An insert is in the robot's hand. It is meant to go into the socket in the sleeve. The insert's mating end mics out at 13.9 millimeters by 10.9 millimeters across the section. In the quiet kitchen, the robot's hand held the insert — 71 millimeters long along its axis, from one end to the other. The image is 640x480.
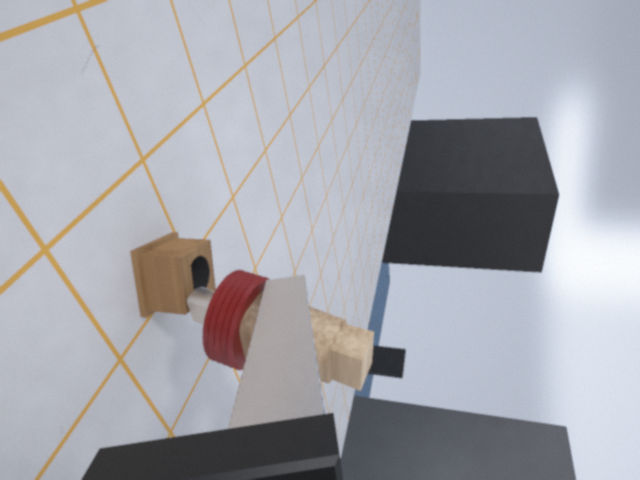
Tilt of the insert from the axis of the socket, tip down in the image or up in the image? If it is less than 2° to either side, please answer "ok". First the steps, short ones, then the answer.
Tip at [195, 303]
50 mm back along its center line: [312, 343]
If it were straight, that would be at [317, 315]
The difference has a component of 27.5 px down in the image
At about 2.85 px/mm, that's 27.5 / 2.85 = 9.6 mm
Its rear end leans asin(9.6 / 50) = 11° that way, so its tip points up in the image
Answer: Up
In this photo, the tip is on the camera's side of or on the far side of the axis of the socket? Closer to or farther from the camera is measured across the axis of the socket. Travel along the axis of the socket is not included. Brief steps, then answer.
Tip at [195, 303], socket at [199, 275]
Gap along the axis ≈ 1.4 mm
Pushed straight in, it lands at [192, 303]
Its miss has a component of 3.3 px towards the camera
Scale that way ≈ 1.35 px/mm
Offset = 3.3 / 1.35 = 2.4 mm
Answer: Camera's side
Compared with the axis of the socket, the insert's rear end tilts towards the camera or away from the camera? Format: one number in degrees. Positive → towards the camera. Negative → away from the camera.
1
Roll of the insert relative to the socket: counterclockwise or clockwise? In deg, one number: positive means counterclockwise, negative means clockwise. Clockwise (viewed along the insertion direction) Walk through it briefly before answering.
Across its tip, its midline runs from [187, 313] to [203, 294]
Matched to the socket, that would run from [187, 309] to [203, 298]
So it's rolled about 22° counterclockwise
Answer: 22
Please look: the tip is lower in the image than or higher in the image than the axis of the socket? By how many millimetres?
Lower, 11.1 mm
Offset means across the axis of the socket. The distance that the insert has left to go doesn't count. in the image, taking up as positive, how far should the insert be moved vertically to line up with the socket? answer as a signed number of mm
+11.1 mm
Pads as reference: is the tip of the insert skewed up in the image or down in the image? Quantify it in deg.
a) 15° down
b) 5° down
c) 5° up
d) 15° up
d
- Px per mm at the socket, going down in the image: 2.5
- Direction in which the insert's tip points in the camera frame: [-0.92, -0.23, 0.32]
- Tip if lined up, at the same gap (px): [202, 275]
